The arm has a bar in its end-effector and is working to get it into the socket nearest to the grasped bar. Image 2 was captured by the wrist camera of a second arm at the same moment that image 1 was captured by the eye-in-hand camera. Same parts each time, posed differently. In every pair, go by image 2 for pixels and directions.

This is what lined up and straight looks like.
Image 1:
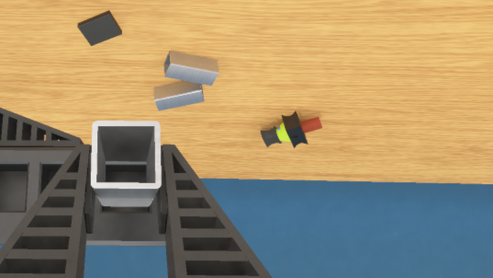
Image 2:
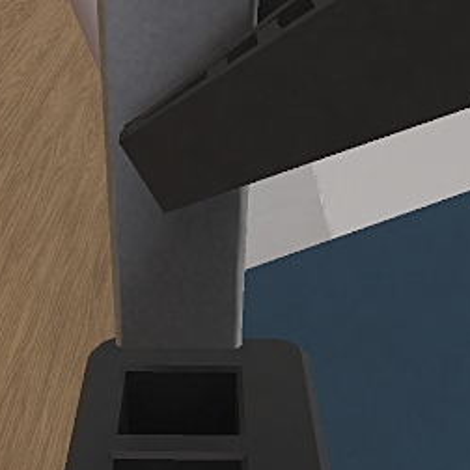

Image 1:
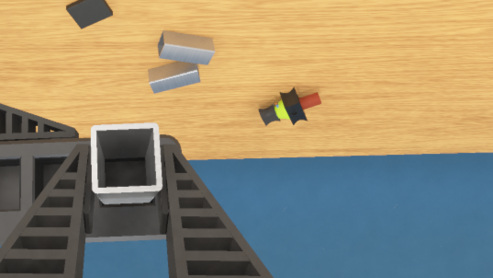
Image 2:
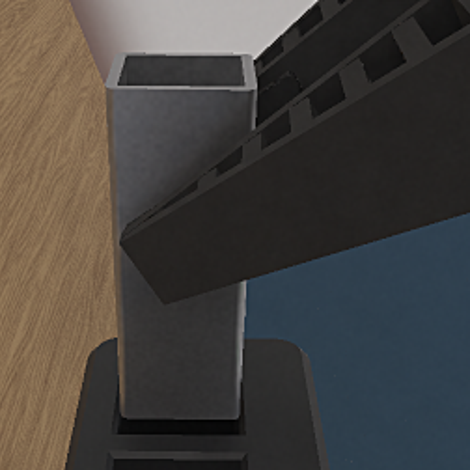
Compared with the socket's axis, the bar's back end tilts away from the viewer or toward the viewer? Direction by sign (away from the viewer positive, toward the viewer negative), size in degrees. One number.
0
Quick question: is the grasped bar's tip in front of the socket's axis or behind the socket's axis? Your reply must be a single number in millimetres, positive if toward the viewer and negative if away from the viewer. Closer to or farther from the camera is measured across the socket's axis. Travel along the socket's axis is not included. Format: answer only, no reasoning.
0.2
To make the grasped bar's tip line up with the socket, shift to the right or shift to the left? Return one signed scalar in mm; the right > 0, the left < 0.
-0.2
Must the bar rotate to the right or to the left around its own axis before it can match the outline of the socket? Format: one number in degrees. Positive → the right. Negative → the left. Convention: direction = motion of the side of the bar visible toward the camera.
0
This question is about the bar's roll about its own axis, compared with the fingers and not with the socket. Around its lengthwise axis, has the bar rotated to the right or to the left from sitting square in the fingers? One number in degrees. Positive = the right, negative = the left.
3
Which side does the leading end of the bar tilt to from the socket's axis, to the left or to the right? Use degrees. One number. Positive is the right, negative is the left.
0
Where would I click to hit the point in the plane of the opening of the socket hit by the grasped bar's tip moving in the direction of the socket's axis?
[181, 398]
